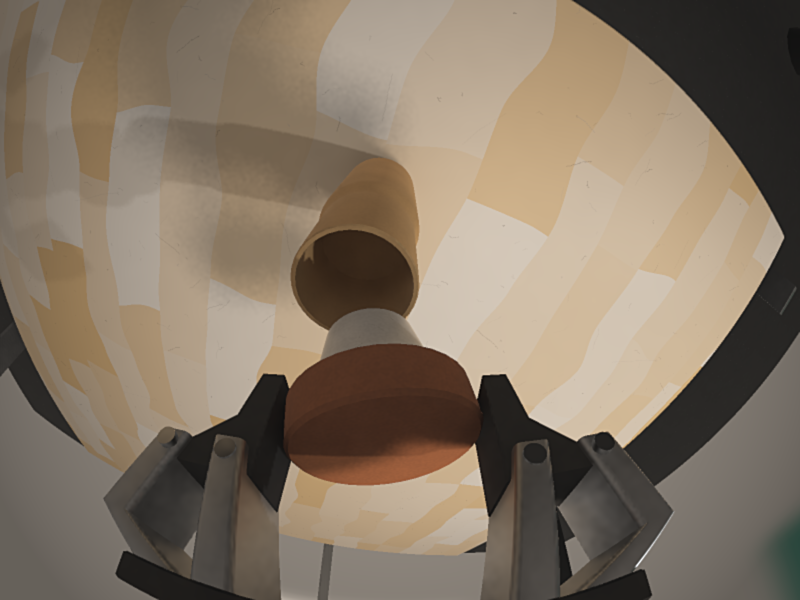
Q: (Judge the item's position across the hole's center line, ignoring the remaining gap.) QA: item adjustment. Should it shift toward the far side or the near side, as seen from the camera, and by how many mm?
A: Near side, 15.8 mm
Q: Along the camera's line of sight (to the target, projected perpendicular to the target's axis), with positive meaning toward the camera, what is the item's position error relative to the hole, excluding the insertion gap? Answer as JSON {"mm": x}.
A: {"mm": -15.8}
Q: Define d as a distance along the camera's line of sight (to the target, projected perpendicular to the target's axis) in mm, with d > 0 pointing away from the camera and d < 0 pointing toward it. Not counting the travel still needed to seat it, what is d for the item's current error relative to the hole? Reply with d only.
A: 15.8
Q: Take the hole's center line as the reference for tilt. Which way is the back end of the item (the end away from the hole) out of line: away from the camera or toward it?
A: Away from the camera
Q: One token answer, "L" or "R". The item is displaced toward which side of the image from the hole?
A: R
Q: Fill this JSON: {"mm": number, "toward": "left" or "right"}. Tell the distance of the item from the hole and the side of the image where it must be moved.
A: {"mm": 7.6, "toward": "left"}
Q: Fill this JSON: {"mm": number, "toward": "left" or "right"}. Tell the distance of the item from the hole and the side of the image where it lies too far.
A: {"mm": 7.6, "toward": "right"}
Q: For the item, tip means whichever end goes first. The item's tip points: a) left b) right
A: a
